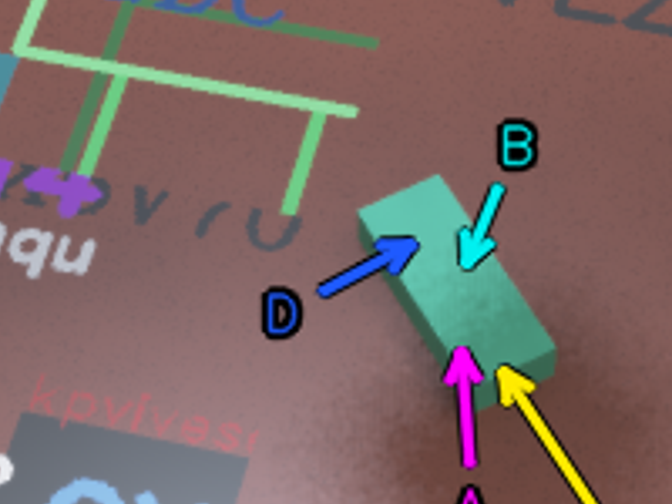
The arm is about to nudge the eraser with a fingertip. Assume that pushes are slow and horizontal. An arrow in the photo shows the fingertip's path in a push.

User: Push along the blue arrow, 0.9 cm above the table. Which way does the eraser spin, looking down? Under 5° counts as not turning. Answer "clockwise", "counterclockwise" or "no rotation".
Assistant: clockwise
